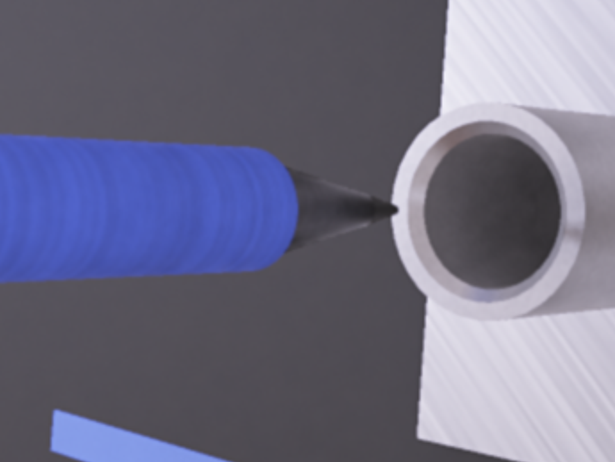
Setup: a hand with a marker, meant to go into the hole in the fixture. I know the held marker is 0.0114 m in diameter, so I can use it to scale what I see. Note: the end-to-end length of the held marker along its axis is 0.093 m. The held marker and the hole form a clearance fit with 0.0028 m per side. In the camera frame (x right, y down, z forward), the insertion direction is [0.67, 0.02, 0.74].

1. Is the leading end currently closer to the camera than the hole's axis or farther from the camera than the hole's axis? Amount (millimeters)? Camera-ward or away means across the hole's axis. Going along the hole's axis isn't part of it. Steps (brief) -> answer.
Leading end at (394, 209), hole at (483, 211)
Gap along the axis ≈ 10.6 mm
Pushed straight in, it lands at (449, 210)
Its miss has a component of 34.1 px farther from the camera
Scale that way ≈ 7.97 px/mm
Offset = 34.1 / 7.97 = 4.3 mm
Answer: farther, 4.3 mm
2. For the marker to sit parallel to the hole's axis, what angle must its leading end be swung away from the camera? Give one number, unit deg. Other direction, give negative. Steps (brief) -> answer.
If it were straight, the marker would be seen about 34° from end-on
It's seen about 34° from end-on
Its back end leans 34 - 34 = 0°
Answer: 0
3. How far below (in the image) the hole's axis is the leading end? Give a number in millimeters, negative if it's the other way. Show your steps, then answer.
Leading end at (394, 209), hole at (483, 211)
Gap along the axis ≈ 10.6 mm
Pushed straight in, it lands at (449, 210)
Its miss has a component of 1.3 px up in the image
Scale that way ≈ 9.18 px/mm
Offset = 1.3 / 9.18 = 0.1 mm
Answer: -0.1
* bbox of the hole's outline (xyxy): [417, 133, 554, 290]
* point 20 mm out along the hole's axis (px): (376, 211)
